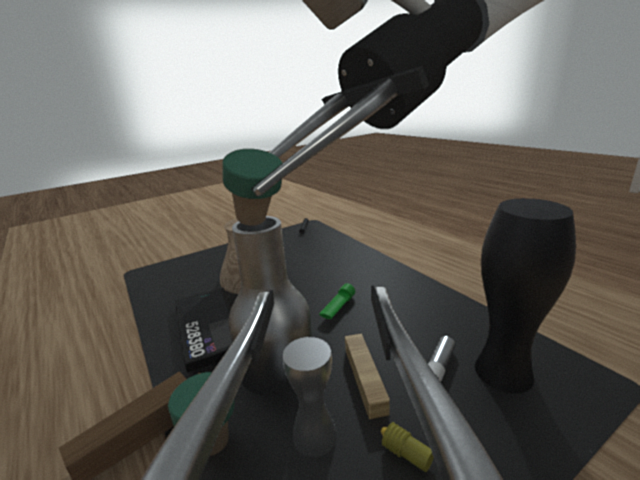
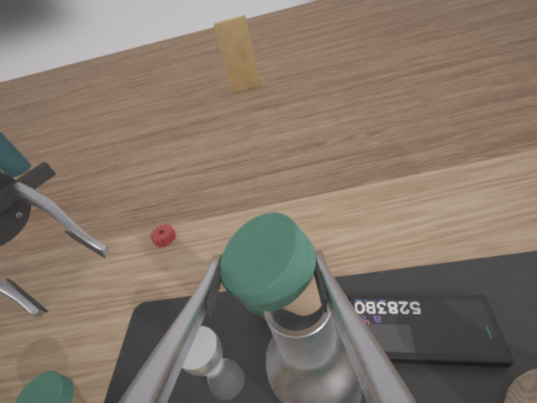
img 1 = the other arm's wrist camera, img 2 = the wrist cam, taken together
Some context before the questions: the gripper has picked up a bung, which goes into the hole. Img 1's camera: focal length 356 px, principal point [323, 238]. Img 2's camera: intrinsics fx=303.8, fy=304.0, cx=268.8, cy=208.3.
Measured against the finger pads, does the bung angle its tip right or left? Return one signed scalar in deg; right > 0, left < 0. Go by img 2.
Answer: 30
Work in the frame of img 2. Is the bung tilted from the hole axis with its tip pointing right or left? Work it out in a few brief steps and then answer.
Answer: Tip at [306, 294]
30 mm back along its center line: [275, 267]
If it were straight, that would be at [298, 260]
The difference has a component of 23.8 px left
At about 2.2 px/mm, that's 23.8 / 2.2 = 10.8 mm
Its rear end leans asin(10.8 / 30) = 21° that way, so its tip points right
=> right
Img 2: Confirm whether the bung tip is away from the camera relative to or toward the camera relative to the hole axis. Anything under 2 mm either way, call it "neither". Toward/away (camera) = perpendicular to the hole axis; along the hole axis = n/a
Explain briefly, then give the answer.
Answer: Img 2: tip at [306, 294], hole at [296, 302]
Img 1: tip at [251, 216], hole at [256, 224]
Let g be the gap along the axis, d the offset away from img 2's camera, and s the offset to the right in img 2
s ≈ 5.9 mm
In img 2 it looks 2.8 mm out along the axis: 0.48 g + 0.87 d - 0.03 s = 2.8
In img 1 it looks 6.5 mm out along the axis: 0.94 g - 0.16 d + 0.31 s = 6.5
Solving: g = 5.1 mm, d = 0.6 mm
=> neither
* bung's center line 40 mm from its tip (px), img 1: [253, 170]
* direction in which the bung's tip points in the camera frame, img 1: [-0.17, 0.75, 0.64]
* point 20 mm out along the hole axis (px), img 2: [290, 282]
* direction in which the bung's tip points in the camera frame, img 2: [0.54, 0.57, 0.62]
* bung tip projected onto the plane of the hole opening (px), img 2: [307, 299]
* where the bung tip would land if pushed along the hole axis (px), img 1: [251, 222]
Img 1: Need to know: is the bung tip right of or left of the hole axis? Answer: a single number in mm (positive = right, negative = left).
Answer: -3.3
